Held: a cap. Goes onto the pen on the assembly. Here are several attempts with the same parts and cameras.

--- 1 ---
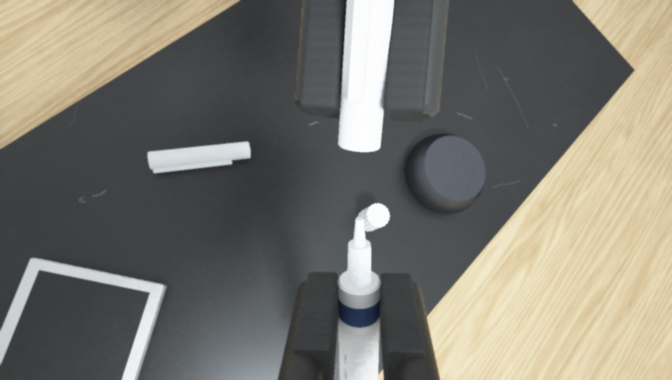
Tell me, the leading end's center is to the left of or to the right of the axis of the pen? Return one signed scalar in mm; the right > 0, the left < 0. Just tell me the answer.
-0.2

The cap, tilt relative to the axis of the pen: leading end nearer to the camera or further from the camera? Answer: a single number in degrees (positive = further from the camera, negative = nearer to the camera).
-4

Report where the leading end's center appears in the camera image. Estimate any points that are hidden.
[359, 146]

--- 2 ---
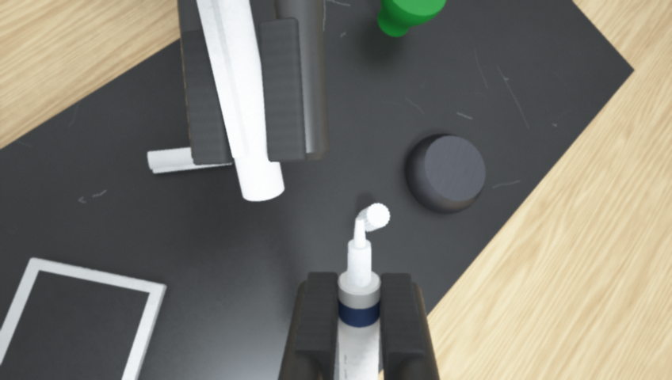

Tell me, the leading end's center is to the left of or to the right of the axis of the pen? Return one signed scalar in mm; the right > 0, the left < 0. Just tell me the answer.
-24.1

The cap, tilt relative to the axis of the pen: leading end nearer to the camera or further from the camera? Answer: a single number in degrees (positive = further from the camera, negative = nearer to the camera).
-2

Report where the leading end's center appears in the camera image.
[263, 192]

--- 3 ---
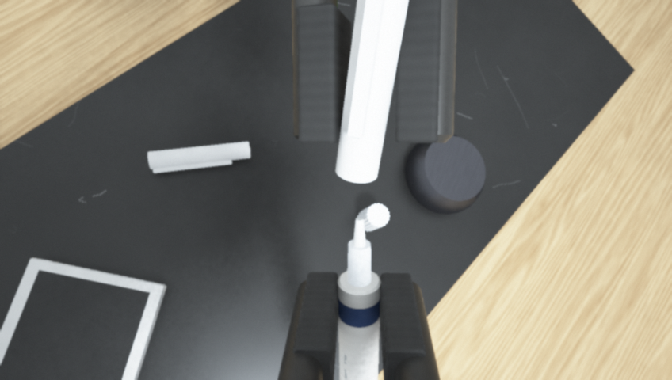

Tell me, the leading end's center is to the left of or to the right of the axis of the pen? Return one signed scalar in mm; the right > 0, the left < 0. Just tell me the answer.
-0.9

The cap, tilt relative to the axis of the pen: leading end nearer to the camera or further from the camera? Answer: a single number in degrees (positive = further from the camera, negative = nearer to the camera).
+3

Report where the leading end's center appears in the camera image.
[356, 174]

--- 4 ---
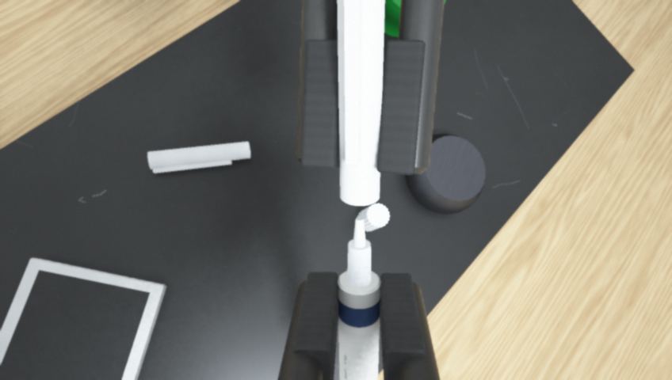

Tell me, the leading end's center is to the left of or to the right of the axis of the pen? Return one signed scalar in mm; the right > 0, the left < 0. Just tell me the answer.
0.0

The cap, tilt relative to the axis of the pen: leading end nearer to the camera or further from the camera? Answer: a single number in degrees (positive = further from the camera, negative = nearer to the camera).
0

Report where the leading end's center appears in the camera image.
[359, 197]

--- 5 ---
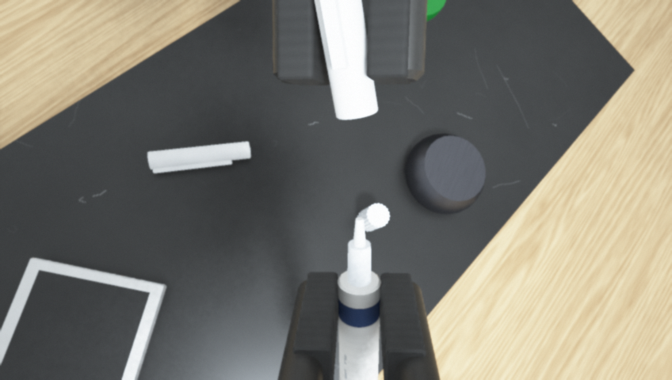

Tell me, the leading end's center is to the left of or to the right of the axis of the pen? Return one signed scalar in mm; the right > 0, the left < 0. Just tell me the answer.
-0.7

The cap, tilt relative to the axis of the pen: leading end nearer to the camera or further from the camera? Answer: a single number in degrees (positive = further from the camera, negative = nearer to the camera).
-3

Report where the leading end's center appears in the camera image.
[357, 114]

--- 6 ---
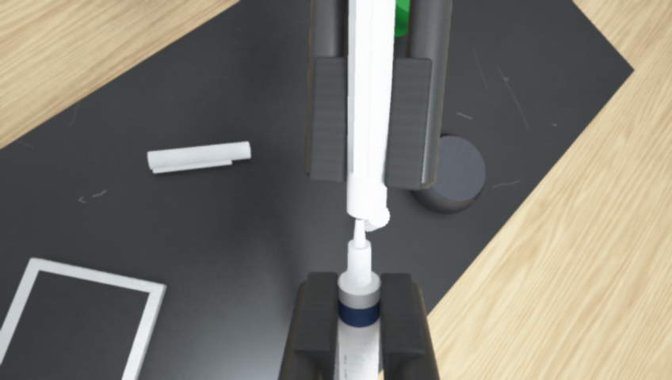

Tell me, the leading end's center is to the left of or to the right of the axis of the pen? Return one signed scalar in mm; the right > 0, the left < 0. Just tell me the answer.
+1.7

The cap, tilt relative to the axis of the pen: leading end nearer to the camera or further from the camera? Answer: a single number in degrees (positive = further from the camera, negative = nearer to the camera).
-4

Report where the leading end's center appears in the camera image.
[366, 211]

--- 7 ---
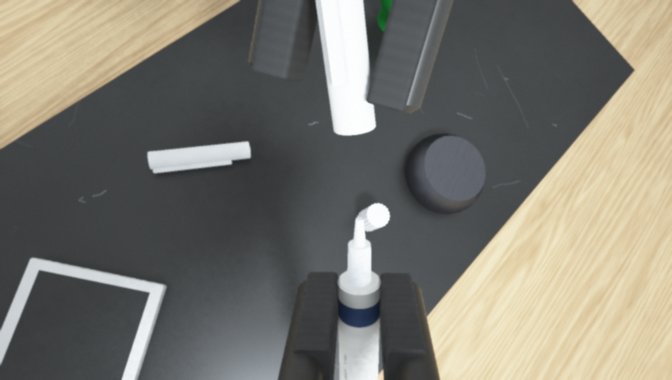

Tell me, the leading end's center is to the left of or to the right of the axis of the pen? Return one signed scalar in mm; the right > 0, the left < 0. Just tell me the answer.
-1.3

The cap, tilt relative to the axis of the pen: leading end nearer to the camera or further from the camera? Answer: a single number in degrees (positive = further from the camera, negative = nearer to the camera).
-1

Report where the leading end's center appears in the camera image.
[354, 129]

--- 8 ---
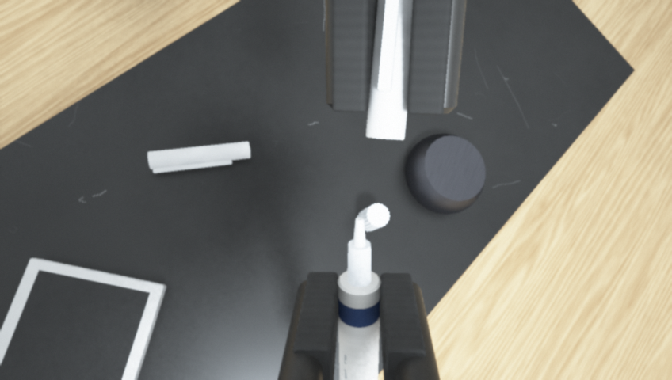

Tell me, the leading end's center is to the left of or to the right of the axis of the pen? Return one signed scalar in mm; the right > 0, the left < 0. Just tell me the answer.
+6.3

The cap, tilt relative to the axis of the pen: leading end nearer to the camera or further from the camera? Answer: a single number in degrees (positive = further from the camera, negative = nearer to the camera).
-18

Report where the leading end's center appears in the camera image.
[384, 138]
